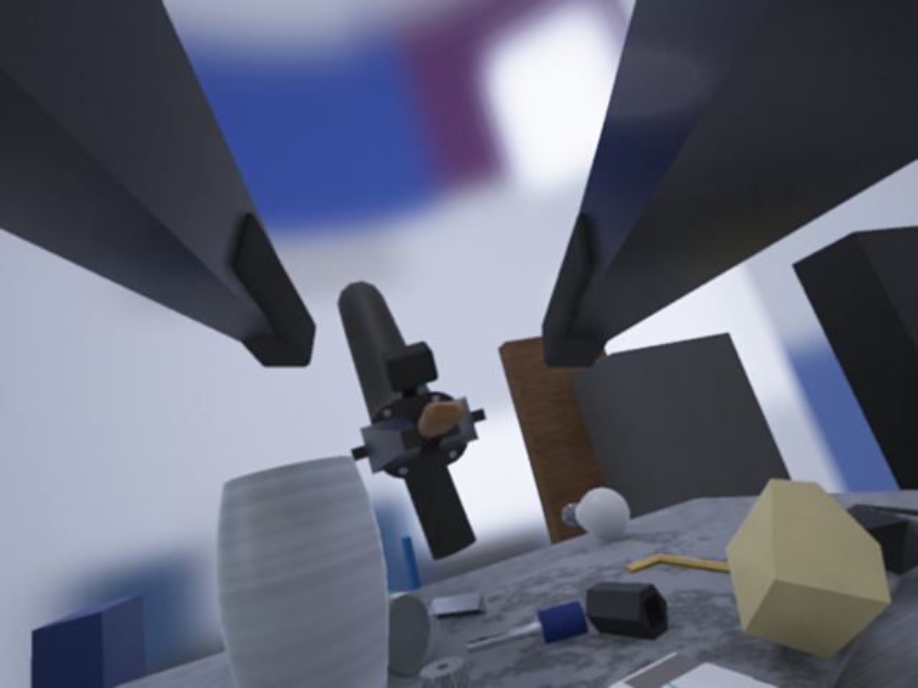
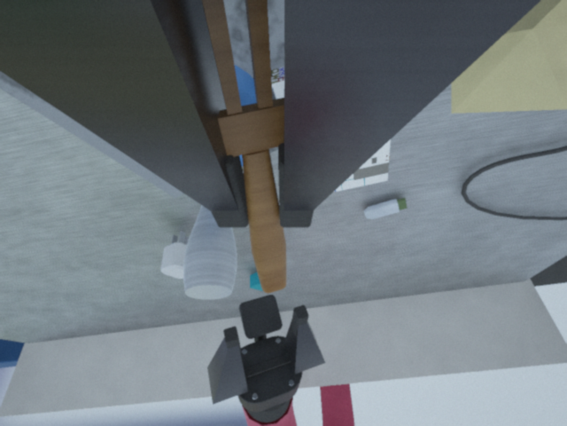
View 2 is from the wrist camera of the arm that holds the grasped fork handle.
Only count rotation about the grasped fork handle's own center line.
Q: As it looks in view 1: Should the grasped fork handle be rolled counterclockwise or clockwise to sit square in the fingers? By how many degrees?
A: Counterclockwise, 16°
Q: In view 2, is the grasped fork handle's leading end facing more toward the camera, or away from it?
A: Away
